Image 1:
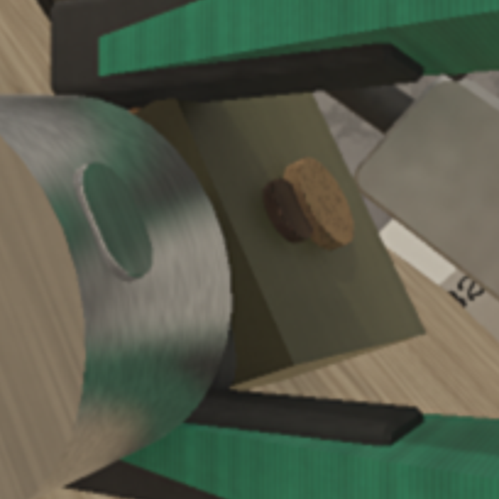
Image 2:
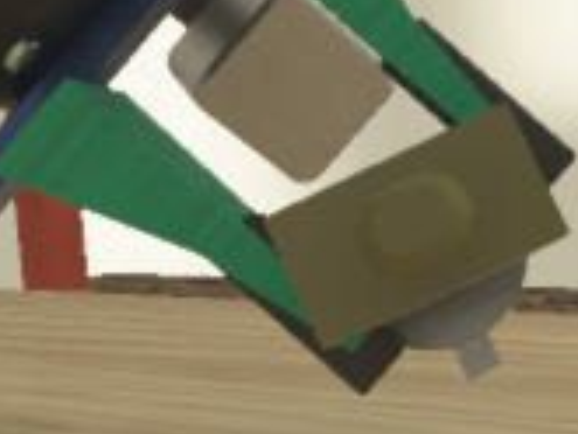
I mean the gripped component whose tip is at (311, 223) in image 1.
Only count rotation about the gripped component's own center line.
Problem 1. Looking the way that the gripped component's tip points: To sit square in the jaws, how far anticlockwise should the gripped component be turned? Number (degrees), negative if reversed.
-23

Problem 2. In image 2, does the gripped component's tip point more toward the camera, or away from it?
toward

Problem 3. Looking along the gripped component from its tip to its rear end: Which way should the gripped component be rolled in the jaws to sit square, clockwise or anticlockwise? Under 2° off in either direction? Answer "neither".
anticlockwise

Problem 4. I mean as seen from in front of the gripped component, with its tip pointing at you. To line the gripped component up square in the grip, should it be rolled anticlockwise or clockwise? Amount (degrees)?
23° anticlockwise

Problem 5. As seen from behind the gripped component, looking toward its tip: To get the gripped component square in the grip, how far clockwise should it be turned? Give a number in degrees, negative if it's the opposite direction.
+23
